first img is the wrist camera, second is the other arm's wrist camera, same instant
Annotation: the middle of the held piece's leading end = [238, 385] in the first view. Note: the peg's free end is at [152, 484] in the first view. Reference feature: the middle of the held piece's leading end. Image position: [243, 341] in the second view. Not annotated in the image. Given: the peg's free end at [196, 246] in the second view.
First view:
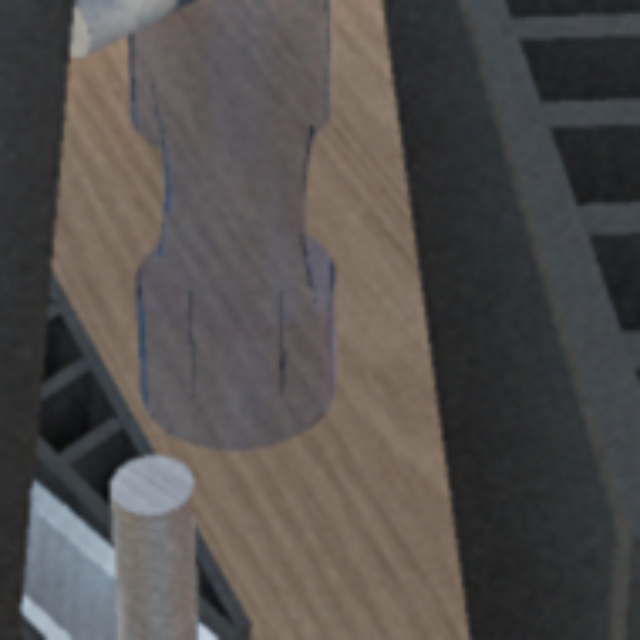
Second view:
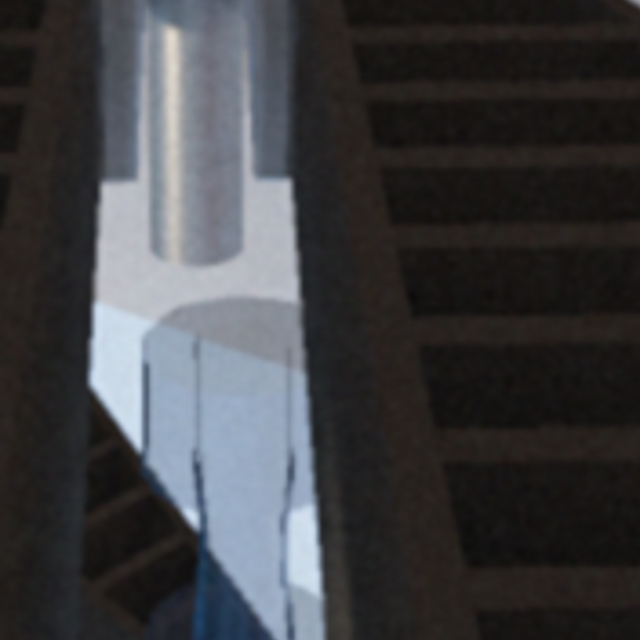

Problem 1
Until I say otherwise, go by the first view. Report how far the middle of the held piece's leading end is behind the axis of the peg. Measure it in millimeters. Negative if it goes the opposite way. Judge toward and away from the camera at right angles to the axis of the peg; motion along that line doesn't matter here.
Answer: -2.6

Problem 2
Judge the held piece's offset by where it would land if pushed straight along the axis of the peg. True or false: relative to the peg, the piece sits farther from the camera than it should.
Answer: False

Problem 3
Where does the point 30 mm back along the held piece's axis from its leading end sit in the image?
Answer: [229, 51]

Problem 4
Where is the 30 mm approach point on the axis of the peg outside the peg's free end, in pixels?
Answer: [139, 167]

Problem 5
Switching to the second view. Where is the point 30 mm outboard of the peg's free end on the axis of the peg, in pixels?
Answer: [200, 613]

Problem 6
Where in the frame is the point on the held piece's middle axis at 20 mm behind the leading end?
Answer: [244, 573]

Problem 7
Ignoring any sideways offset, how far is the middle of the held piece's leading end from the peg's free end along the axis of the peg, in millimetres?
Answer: 11.3 mm

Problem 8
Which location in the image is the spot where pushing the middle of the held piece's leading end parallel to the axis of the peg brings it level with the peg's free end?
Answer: [242, 205]

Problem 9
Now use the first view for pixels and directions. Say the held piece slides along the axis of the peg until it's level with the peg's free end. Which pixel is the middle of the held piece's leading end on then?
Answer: [241, 501]
